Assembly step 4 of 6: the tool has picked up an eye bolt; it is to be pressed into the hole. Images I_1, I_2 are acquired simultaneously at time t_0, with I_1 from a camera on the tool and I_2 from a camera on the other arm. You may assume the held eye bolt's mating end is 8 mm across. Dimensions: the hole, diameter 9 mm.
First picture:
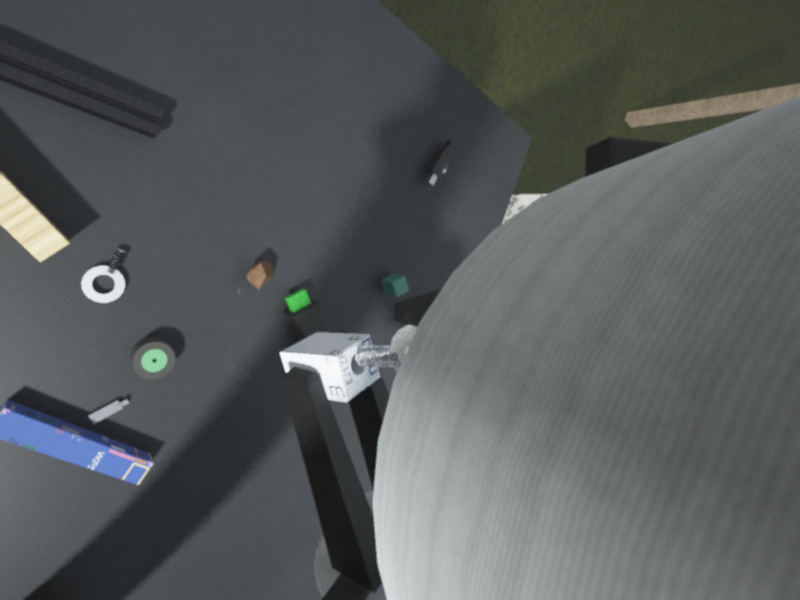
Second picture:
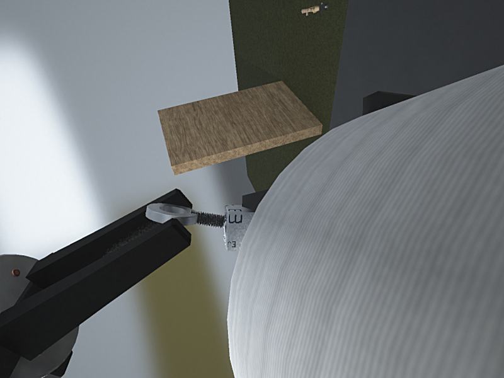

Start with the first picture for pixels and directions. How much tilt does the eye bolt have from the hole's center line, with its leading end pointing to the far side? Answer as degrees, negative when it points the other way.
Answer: -9
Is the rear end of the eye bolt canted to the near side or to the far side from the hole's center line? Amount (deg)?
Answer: far side, 9°
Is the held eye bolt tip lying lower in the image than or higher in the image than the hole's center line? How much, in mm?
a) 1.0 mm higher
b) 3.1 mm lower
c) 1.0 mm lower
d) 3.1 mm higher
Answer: d
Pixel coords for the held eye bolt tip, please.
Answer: (360, 355)
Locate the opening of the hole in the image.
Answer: (358, 363)
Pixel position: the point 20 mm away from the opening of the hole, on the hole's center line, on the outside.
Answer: (398, 367)
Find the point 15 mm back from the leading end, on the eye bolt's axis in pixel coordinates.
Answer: (393, 356)
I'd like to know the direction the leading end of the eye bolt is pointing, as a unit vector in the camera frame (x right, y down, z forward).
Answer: [-0.87, 0.04, 0.49]
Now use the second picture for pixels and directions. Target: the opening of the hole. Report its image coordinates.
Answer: (225, 225)
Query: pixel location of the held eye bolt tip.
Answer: (224, 221)
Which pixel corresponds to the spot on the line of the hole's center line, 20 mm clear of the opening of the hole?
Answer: (189, 225)
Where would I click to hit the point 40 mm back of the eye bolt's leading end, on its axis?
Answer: (151, 210)
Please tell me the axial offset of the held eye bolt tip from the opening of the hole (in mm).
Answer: 0.7 mm
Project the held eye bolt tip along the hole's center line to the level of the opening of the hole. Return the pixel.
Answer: (225, 221)
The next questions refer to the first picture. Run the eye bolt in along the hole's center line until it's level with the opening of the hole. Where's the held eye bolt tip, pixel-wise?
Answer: (359, 355)
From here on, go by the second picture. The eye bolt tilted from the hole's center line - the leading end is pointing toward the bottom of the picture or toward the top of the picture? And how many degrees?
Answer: down, 8°
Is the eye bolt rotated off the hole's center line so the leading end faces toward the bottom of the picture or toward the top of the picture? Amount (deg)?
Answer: down, 8°
